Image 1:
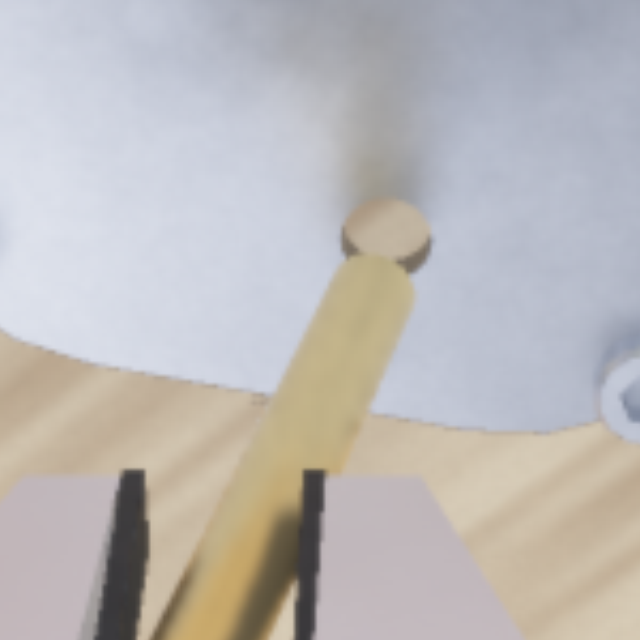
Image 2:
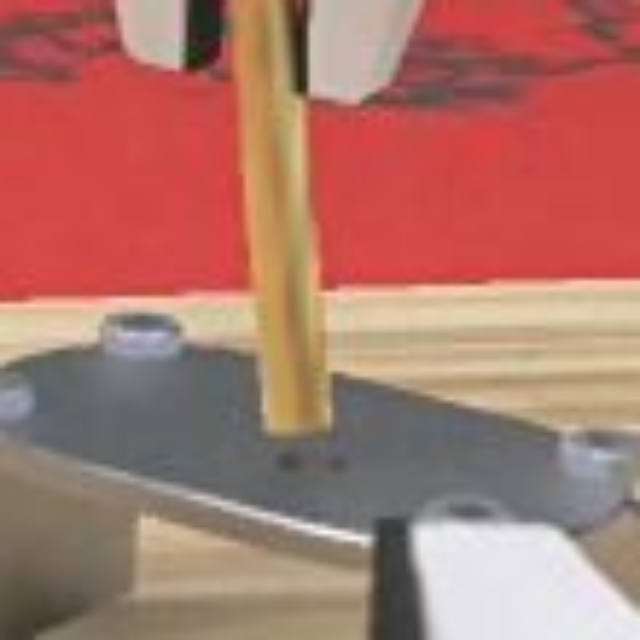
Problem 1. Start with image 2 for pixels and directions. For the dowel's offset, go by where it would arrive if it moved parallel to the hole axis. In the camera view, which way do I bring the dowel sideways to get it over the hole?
To the right

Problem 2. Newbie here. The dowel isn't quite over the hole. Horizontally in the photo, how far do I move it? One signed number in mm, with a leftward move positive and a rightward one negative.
-1 mm

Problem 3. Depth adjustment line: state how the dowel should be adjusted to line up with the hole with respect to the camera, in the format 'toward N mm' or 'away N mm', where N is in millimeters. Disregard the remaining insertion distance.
away 1 mm

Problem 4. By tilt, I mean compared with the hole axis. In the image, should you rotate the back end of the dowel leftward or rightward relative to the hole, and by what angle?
Rightward, 8.8°

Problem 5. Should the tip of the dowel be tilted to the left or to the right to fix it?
The tip should be tilted to the left.

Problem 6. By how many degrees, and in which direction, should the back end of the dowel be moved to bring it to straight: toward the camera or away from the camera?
3.8°, toward the camera

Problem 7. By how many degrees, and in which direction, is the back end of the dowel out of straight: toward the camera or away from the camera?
3.8°, away from the camera
